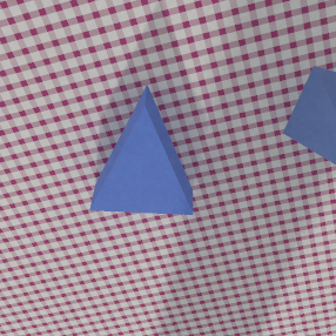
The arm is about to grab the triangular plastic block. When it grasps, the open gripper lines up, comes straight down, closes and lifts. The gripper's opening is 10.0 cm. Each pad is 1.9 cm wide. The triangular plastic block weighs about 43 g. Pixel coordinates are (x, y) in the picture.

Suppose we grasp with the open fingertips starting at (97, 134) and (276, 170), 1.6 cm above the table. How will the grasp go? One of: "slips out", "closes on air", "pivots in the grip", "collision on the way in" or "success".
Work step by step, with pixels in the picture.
Way in: clear.
The fingers overlap it by 0.8 cm from their tips.
Width at the pads: 2.7 cm
Once gripped, the pads press on it about 25° from head-on.
Weight: about 43 g
Center of mass: (143, 167), 1.7 cm horizontally from the middle of where it's gripped
The pads can hold that.
Answer: success
